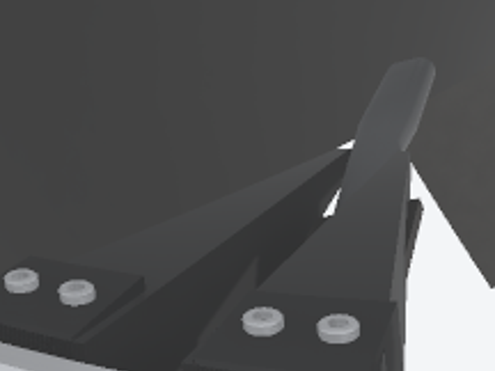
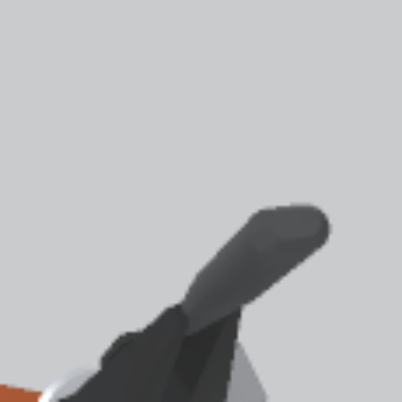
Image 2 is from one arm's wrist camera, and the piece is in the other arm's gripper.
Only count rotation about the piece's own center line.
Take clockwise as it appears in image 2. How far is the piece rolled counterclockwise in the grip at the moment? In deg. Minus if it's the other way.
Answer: -13.8

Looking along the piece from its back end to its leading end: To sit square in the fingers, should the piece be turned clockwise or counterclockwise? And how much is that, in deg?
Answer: 13.8° clockwise
